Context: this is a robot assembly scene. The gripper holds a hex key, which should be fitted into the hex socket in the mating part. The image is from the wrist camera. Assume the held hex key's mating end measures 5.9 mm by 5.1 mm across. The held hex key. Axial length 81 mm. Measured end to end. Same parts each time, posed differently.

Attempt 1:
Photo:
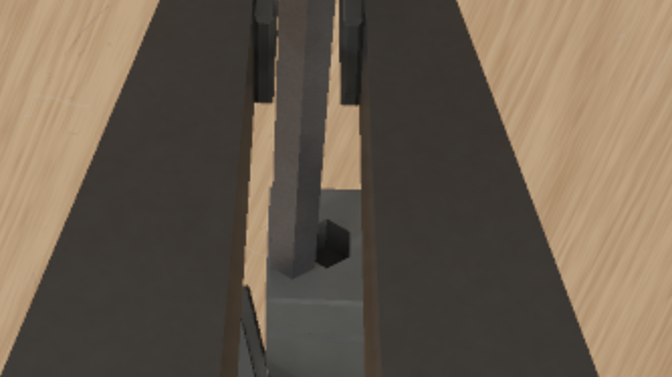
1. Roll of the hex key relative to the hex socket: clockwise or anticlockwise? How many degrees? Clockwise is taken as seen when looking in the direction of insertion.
0°
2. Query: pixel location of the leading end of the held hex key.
[292, 257]
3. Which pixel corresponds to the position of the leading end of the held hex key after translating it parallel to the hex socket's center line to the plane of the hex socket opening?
[292, 258]
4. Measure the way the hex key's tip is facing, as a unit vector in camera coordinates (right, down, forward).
[-0.01, 0.70, 0.71]

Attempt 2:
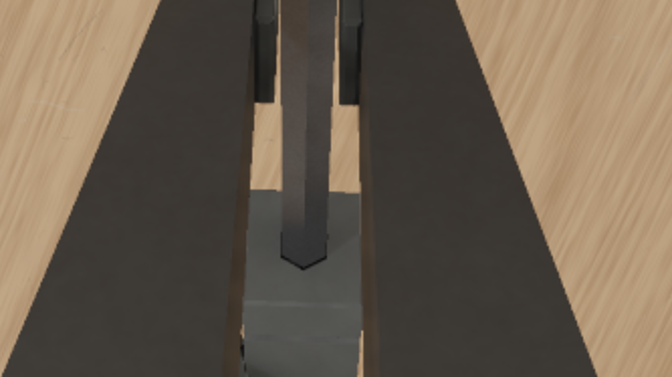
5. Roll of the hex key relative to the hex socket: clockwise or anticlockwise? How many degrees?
0°
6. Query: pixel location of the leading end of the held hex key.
[303, 244]
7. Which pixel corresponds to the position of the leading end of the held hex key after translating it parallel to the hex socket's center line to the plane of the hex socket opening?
[303, 245]
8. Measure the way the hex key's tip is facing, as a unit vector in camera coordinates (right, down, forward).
[0.01, 0.68, 0.73]

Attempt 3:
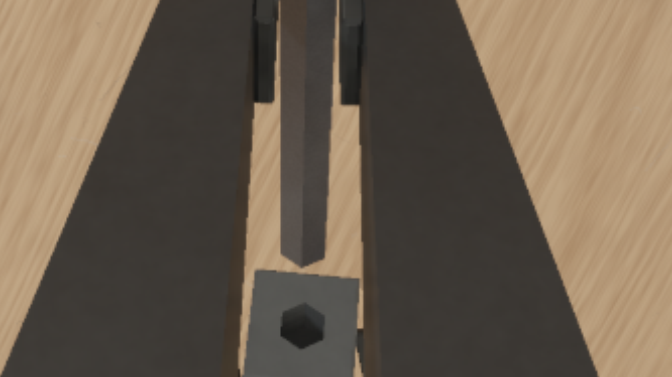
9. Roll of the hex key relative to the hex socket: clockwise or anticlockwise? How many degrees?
0°
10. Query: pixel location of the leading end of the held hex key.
[303, 246]
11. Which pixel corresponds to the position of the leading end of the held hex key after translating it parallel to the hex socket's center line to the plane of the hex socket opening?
[302, 325]
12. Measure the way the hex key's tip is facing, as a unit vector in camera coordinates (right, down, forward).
[0.01, 0.68, 0.73]

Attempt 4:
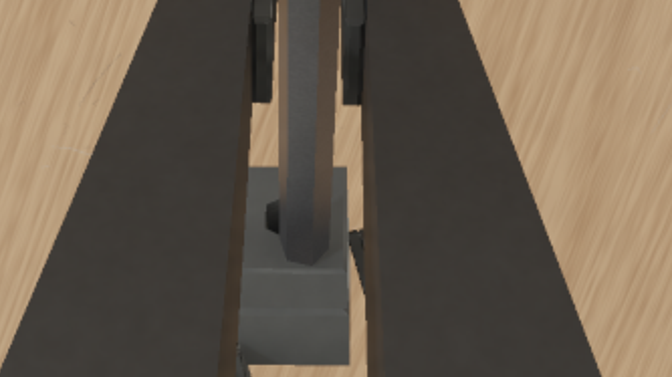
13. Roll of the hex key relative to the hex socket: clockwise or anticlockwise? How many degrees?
anticlockwise, 19°
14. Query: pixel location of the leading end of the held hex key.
[304, 244]
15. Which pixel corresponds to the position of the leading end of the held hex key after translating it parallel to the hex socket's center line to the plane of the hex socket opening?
[304, 246]
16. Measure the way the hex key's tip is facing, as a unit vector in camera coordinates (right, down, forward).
[0.01, 0.68, 0.73]

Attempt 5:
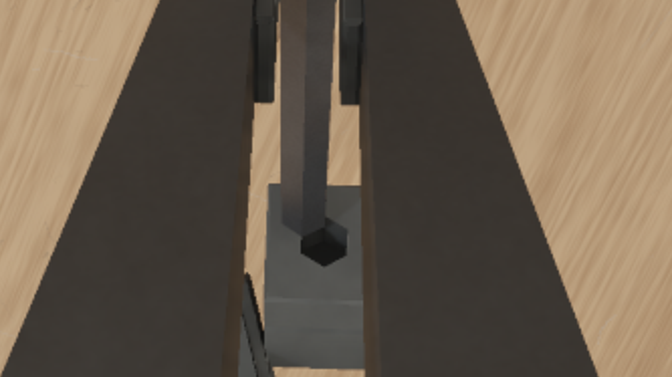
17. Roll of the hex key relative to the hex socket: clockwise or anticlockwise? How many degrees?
clockwise, 3°
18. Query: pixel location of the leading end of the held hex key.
[303, 214]
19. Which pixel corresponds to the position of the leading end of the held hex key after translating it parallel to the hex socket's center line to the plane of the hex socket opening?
[303, 215]
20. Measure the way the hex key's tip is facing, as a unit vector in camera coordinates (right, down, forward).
[0.01, 0.63, 0.78]
